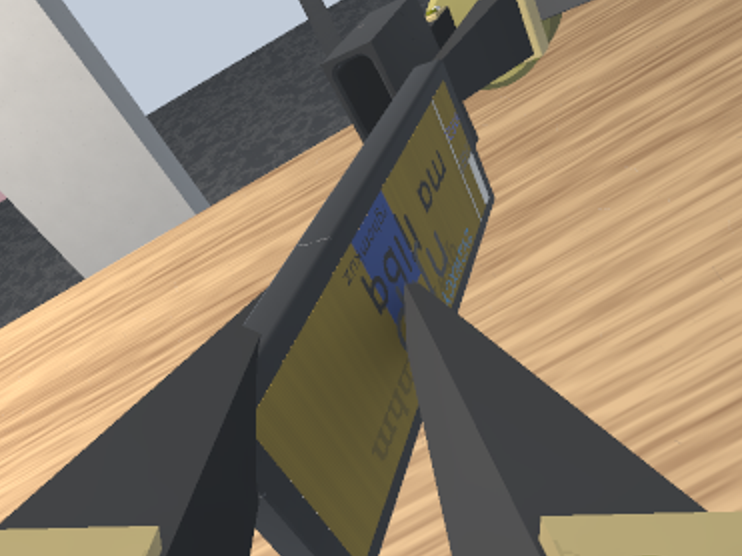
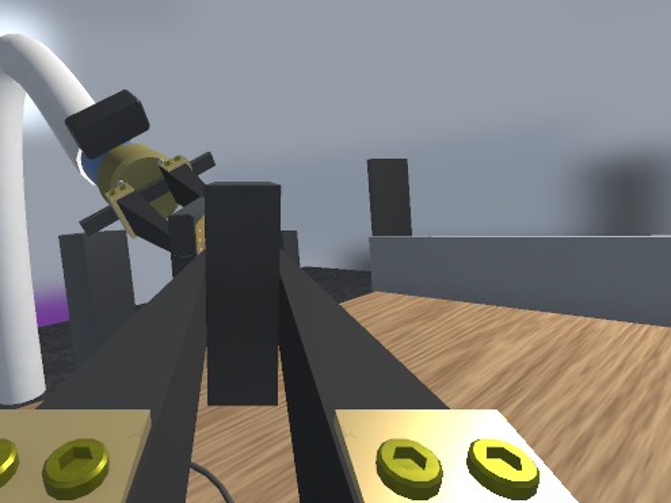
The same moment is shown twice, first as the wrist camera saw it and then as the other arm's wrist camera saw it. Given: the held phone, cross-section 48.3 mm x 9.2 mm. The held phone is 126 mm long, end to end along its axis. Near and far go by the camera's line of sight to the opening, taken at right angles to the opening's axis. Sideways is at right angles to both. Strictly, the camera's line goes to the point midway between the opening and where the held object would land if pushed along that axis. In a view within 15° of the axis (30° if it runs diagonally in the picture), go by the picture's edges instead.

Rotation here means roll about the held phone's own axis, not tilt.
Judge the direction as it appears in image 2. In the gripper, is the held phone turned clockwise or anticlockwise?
Clockwise

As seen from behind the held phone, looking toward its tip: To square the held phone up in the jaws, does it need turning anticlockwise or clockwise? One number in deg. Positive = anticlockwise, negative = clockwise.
-27
